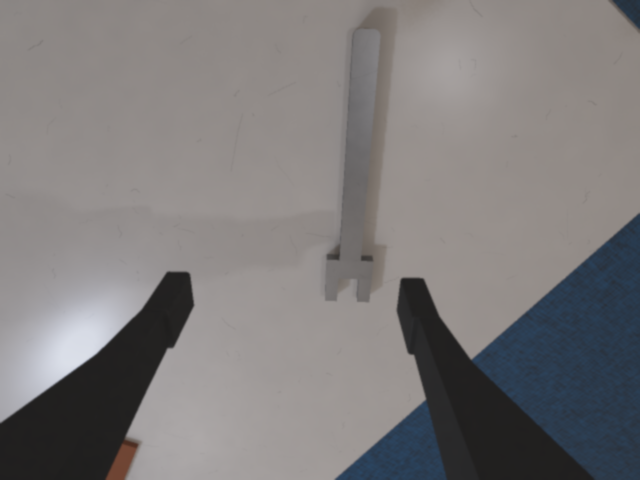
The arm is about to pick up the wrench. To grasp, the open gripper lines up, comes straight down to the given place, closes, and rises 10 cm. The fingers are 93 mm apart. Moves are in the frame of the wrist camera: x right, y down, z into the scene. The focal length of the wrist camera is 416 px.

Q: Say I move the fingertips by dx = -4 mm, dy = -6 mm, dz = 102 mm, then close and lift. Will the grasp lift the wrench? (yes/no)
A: no
